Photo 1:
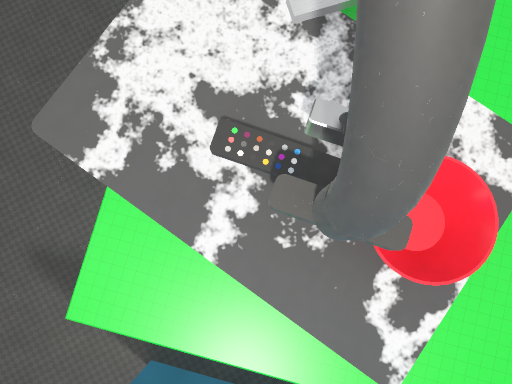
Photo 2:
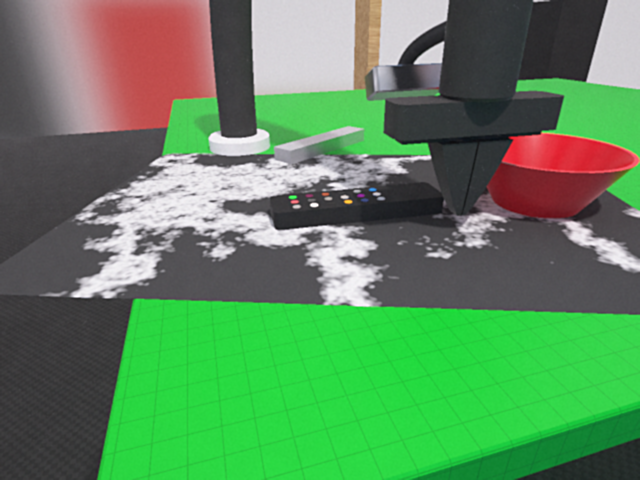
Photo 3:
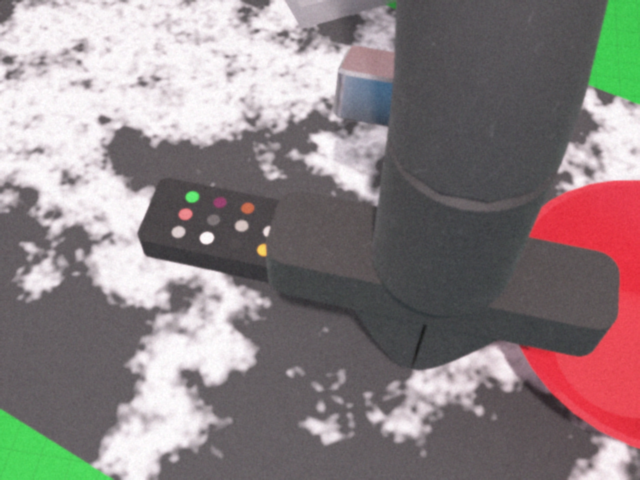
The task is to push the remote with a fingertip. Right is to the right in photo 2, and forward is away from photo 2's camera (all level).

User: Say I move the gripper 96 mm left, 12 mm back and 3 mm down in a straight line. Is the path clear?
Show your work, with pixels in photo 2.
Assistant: Path of the gripper's tip: [457, 213] to [348, 224]
Height above the table: 14 mm to 10 mm
Nothing is in the way.
Answer: Yes
